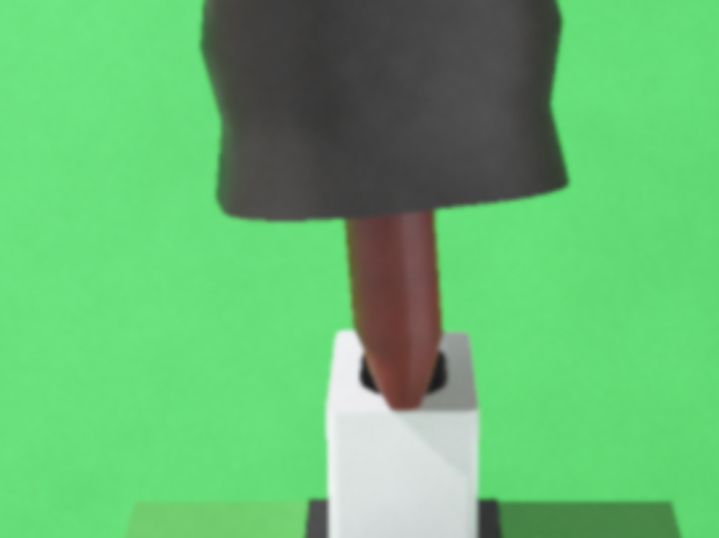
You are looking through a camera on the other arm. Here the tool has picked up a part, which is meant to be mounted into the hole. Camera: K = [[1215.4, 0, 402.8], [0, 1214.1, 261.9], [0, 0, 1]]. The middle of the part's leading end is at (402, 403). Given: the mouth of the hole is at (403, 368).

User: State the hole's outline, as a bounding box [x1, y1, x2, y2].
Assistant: [358, 341, 448, 398]
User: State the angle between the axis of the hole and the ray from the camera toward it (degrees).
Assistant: 65°
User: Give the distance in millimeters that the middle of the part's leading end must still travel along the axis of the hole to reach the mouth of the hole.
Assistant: 0.5 mm
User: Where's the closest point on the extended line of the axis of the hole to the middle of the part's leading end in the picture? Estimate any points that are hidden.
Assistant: (403, 362)
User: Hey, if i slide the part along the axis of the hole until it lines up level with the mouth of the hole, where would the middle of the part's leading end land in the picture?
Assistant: (402, 409)
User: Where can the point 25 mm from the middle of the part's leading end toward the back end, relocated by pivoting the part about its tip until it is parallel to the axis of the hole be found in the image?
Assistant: (402, 53)
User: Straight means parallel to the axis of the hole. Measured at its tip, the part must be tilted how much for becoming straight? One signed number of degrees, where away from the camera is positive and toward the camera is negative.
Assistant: +9°
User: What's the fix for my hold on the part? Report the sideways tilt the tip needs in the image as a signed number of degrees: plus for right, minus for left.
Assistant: -4°
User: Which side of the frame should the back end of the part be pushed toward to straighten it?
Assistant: Right
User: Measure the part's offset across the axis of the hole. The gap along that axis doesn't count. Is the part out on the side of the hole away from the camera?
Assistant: No
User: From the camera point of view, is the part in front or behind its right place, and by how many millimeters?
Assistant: In front, 6.9 mm
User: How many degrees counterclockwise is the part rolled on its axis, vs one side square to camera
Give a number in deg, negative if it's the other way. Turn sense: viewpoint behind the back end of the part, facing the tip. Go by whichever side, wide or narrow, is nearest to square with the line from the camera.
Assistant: +11
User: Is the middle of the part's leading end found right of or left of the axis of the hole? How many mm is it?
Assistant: 0.0 mm
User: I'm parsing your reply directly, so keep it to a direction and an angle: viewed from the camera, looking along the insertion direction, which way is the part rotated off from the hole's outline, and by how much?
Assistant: counterclockwise 13°
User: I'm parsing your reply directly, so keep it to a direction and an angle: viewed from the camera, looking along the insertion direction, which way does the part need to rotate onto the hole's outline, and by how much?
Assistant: clockwise 13°
